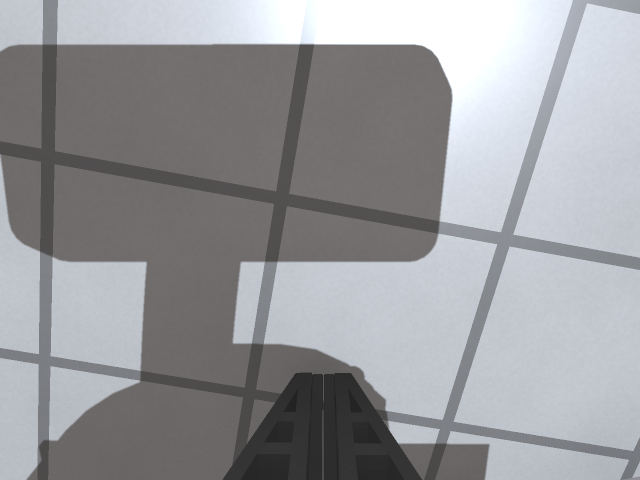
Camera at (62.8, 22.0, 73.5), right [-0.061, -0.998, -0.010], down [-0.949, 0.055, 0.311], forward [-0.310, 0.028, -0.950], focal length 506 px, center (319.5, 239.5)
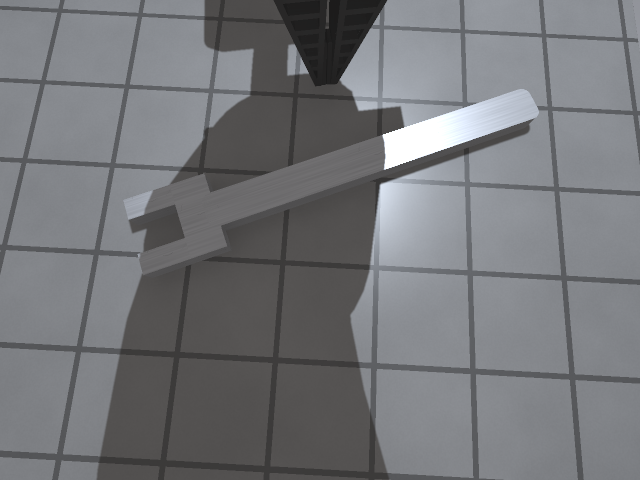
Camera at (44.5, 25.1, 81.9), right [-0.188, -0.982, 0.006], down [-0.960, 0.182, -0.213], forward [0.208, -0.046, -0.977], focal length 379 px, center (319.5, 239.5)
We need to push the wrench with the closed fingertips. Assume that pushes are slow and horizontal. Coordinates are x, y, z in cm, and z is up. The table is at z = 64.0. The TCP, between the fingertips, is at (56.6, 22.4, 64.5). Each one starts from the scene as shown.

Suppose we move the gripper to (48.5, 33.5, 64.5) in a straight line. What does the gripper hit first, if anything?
The wrench

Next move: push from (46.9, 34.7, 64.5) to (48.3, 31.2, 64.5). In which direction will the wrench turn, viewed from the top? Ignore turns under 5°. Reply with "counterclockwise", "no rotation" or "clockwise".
no rotation

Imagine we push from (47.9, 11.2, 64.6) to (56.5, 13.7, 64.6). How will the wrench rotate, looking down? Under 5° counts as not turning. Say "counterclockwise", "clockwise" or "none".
counterclockwise

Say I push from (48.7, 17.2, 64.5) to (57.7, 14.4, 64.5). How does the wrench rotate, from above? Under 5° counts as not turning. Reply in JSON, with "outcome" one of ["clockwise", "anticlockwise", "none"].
{"outcome": "anticlockwise"}

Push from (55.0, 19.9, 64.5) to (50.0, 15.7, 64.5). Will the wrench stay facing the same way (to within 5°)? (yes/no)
no
